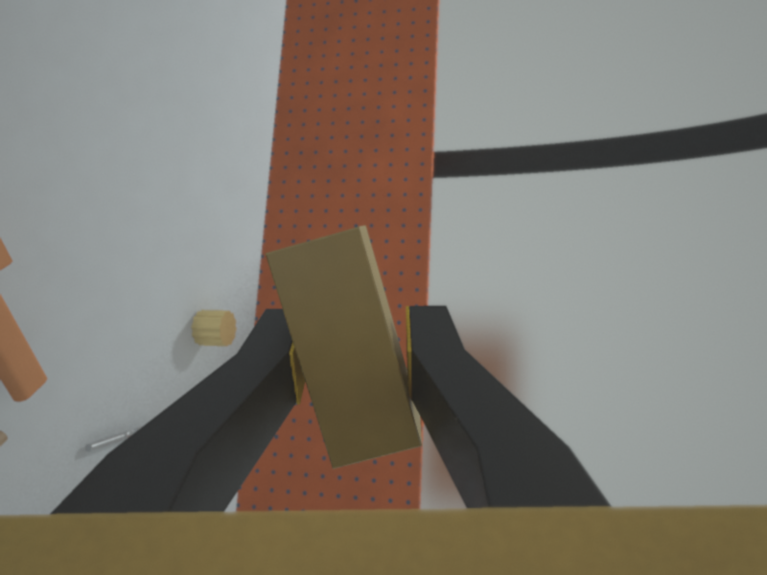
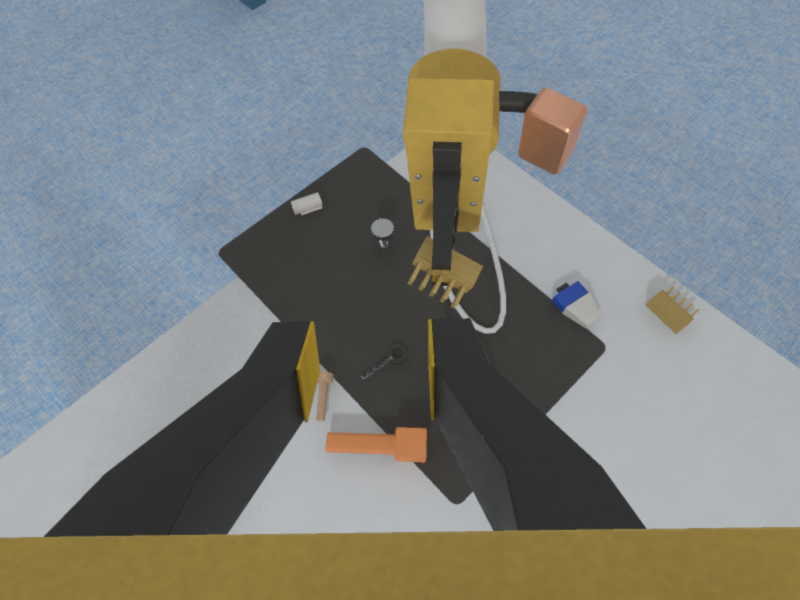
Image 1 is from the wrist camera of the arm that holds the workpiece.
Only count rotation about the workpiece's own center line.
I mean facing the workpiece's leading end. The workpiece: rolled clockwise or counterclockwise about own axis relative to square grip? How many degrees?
clockwise, 14°
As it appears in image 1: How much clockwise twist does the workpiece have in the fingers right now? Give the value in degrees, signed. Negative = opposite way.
-14
